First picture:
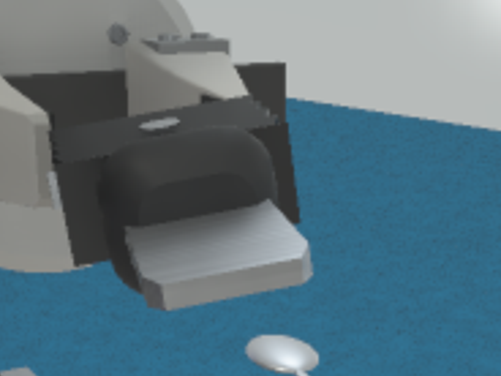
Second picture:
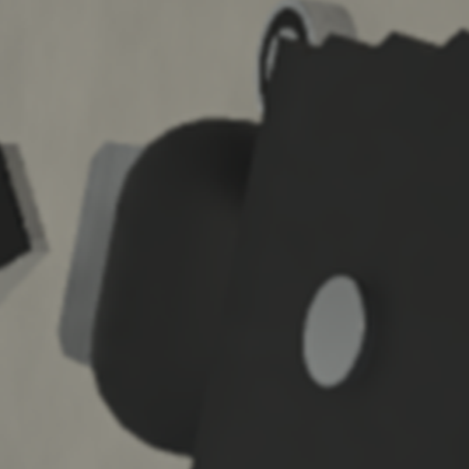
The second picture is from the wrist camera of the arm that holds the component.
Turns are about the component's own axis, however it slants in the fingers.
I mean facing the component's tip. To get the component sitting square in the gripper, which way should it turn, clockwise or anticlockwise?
clockwise
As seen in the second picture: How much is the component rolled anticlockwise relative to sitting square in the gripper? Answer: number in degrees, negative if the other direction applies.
-8.3
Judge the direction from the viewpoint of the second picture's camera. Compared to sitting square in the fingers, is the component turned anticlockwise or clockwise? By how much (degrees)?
8.3° clockwise
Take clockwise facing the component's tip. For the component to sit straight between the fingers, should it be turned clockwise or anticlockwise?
clockwise
